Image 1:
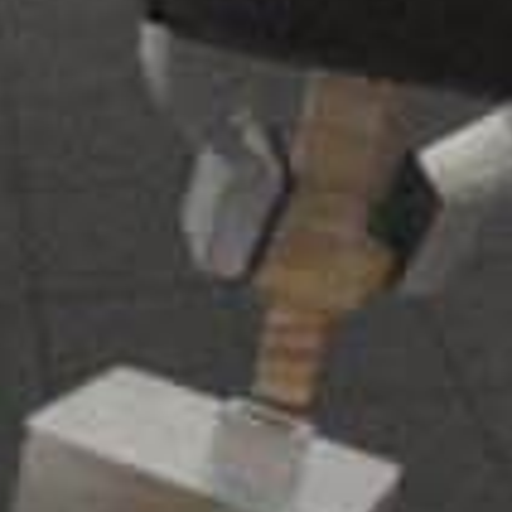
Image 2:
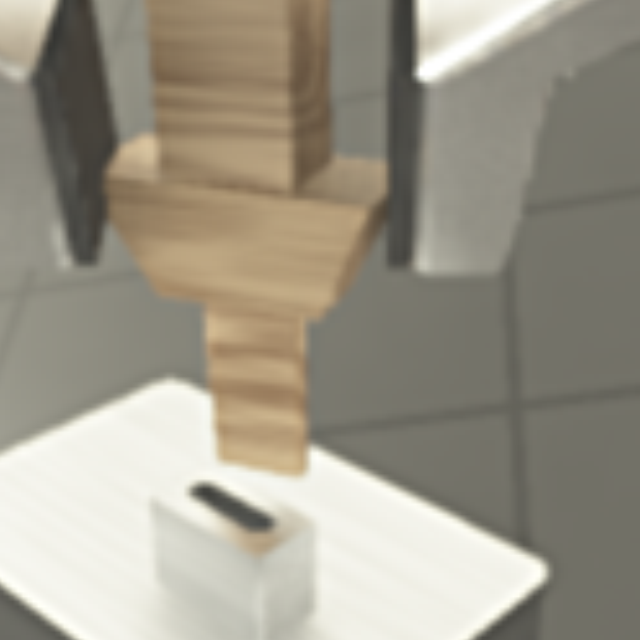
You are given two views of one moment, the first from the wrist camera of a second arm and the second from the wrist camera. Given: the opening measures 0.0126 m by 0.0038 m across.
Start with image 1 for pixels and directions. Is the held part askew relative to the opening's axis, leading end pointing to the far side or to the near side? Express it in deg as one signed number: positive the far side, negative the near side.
0
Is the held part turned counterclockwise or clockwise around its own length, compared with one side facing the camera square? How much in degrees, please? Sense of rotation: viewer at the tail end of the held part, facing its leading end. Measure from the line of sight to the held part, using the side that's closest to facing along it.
Unclear from this view: somewhere between 4 degrees clockwise and 36 degrees counterclockwise. A closer look or another angle would help.
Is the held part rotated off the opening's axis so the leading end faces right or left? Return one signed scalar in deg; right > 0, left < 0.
1
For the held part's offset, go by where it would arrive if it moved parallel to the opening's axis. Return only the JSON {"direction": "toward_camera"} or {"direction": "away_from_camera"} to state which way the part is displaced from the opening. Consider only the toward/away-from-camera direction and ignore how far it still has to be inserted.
{"direction": "away_from_camera"}
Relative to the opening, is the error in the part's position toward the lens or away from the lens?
Away from the lens
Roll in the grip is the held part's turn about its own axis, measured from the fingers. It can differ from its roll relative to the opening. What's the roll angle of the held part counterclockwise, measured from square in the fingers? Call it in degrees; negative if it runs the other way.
-21
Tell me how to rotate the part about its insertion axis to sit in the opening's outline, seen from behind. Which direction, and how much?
Clockwise, 21 degrees
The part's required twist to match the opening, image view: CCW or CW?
CW
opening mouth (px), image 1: [267, 418]
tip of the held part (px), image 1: [280, 397]
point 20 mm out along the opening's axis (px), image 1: [291, 322]
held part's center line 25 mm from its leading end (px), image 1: [307, 278]
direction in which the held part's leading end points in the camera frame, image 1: [-0.21, 0.95, 0.24]
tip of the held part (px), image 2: [261, 466]
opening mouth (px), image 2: [231, 506]
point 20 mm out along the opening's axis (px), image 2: [223, 341]
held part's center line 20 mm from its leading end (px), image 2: [253, 299]
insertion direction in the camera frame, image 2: [-0.01, 0.90, 0.43]
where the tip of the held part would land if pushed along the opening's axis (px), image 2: [262, 490]
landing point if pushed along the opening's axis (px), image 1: [276, 412]
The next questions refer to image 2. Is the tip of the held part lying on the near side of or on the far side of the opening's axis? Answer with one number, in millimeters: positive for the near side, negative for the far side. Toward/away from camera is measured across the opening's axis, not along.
-3
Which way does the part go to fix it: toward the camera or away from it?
Toward the camera, 3 mm.
